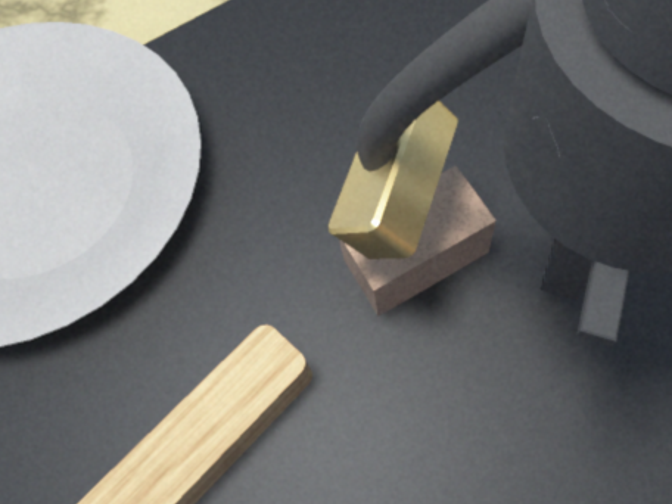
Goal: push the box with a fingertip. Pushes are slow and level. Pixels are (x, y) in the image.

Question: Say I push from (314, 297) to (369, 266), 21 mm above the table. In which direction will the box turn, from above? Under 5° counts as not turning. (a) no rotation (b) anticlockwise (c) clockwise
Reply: a
